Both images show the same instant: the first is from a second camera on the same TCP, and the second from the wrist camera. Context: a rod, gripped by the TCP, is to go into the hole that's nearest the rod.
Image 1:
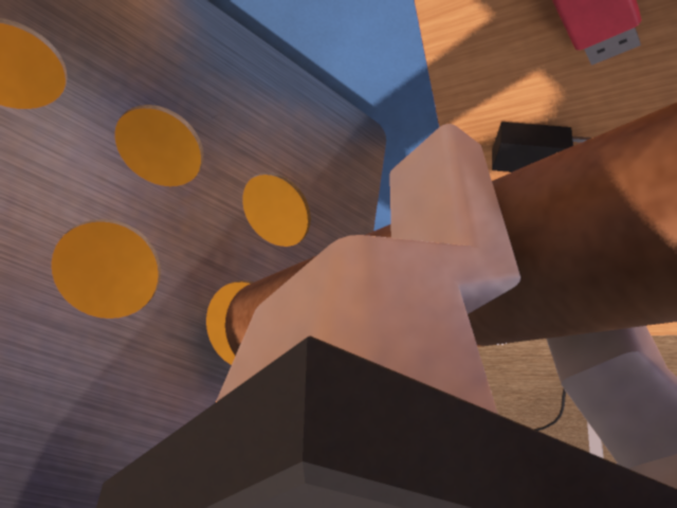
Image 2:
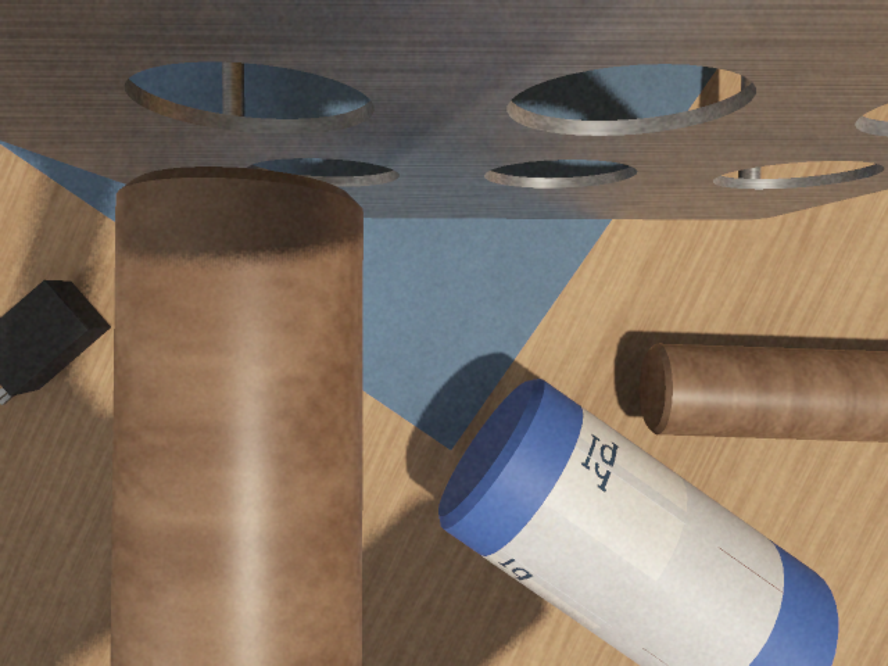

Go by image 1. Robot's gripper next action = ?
Tilt the rod's back end 3 degrees up in the image and 3 degrees away from the camera, pivoting on its leading end. Shift the rod 2.3 mm up in the image and 1.7 mm away from the camera. Then guide it straight in.
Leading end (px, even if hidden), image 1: [265, 326]
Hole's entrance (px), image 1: [248, 324]
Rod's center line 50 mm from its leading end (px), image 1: [405, 288]
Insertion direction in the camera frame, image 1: [-0.60, 0.31, 0.73]
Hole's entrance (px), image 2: [255, 104]
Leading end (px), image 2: [246, 195]
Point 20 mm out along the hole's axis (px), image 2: [258, 302]
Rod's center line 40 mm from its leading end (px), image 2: [243, 610]
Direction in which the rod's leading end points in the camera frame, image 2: [0.00, -1.00, 0.02]
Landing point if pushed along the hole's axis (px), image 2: [244, 95]
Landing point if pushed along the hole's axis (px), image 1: [246, 334]
